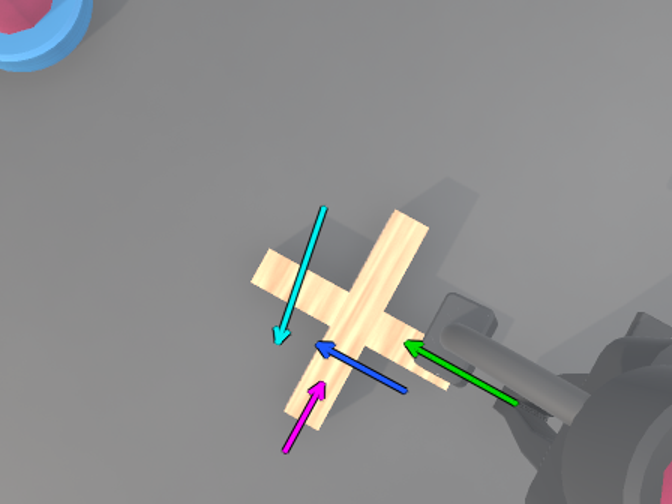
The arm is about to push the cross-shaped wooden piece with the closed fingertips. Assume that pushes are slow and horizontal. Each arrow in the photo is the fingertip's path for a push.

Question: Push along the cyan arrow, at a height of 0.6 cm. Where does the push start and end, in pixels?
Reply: From [323, 208] to [278, 341]

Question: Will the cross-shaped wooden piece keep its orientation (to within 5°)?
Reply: No.
